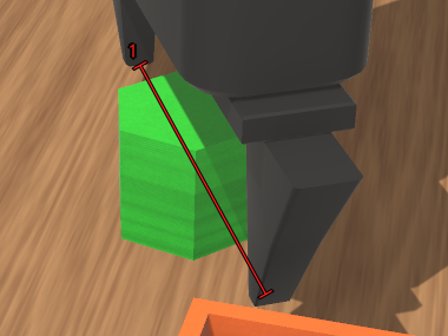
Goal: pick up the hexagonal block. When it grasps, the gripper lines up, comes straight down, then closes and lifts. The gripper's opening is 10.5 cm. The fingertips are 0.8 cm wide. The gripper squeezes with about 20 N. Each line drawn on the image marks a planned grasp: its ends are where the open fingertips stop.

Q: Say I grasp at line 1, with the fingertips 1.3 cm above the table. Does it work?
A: Yes.
